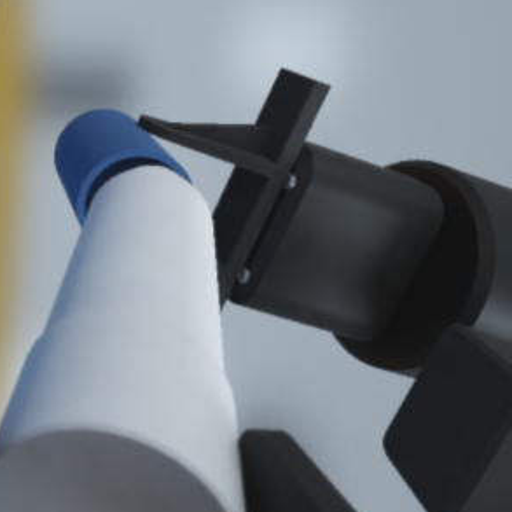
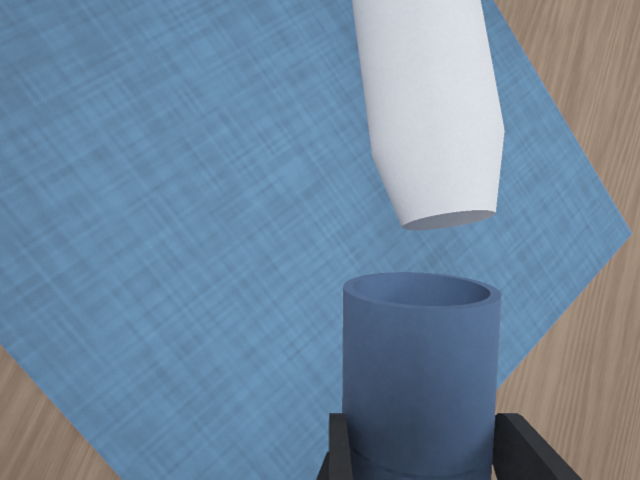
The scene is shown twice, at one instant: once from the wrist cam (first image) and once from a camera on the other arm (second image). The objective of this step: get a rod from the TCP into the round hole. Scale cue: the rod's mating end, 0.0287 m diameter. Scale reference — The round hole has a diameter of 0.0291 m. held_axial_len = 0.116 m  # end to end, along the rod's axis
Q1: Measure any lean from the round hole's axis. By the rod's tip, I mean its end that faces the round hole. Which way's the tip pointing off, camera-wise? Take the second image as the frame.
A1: Toward the camera.

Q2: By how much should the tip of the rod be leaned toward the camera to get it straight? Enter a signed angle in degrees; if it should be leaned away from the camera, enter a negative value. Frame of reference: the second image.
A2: -14°
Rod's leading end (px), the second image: (447, 221)
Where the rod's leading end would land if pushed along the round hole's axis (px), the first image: (138, 184)
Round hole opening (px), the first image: (136, 206)
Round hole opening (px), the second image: (419, 287)
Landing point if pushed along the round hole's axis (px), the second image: (444, 285)

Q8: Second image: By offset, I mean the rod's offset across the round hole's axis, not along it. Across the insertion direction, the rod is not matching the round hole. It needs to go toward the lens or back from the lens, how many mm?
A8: Toward the lens, 3.5 mm.

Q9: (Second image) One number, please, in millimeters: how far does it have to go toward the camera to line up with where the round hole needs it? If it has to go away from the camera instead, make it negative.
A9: +3.5 mm
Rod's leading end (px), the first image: (152, 202)

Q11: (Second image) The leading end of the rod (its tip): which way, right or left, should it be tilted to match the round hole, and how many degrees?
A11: Left, 10°

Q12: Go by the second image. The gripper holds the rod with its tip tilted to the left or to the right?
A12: The tip is tilted to the right.

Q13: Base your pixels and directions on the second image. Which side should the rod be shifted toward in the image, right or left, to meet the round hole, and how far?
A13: Left, 5.5 mm

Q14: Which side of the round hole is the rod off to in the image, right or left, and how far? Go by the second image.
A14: Right, 5.5 mm
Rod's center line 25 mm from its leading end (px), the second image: (430, 114)
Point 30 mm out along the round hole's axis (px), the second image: (423, 147)
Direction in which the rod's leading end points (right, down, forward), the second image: [0.10, 0.98, -0.16]
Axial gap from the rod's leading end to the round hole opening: 1.44 cm
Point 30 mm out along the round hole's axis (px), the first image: (166, 249)
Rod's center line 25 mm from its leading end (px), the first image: (146, 238)
